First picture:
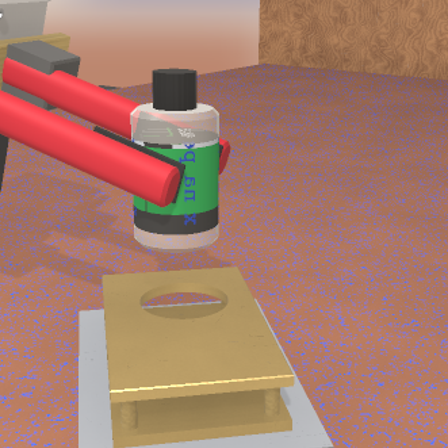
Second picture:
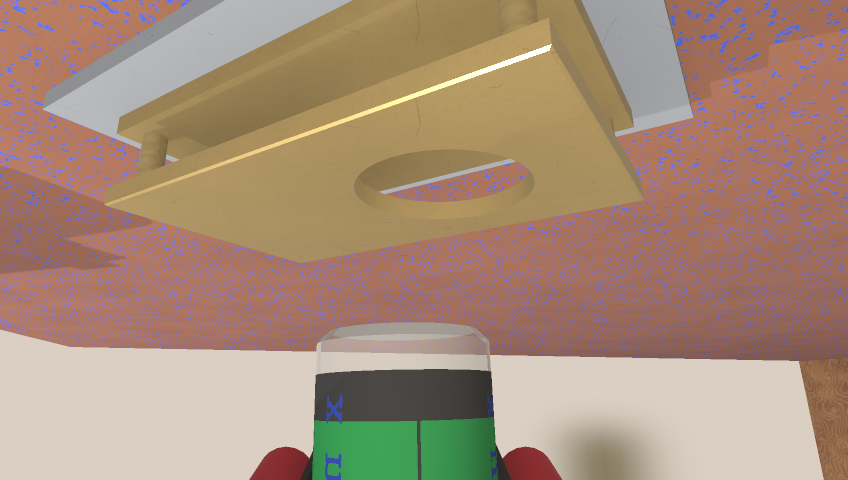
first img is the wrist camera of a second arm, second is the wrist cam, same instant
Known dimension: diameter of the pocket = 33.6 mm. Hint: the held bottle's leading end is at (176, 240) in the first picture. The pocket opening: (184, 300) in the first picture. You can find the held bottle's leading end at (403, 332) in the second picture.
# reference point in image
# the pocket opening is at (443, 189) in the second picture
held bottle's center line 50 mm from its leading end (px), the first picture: (174, 99)
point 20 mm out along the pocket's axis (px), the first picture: (183, 250)
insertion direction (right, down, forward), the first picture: [-0.01, 0.93, 0.37]
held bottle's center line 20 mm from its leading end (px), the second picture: (404, 455)
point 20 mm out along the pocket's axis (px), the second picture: (445, 294)
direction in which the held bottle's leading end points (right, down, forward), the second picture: [-0.02, -0.96, 0.29]
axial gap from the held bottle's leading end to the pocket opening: 27 mm
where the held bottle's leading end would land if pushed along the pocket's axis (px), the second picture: (403, 192)
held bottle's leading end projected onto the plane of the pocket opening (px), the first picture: (178, 308)
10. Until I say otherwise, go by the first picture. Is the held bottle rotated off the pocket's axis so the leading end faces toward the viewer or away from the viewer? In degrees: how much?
toward, 1°
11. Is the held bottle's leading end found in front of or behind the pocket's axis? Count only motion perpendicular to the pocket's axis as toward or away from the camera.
in front
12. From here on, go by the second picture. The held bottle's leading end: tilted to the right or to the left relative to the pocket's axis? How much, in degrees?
left, 1°
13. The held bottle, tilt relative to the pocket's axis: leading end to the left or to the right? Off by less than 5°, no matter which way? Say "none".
none
